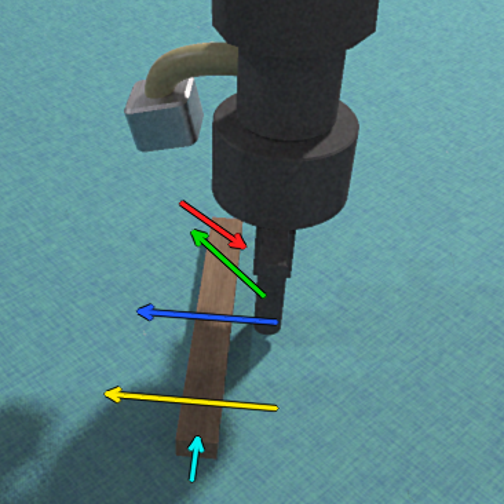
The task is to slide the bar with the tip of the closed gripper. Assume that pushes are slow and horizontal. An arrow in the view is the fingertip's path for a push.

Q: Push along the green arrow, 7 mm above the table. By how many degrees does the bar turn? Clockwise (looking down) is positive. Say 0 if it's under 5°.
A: -18
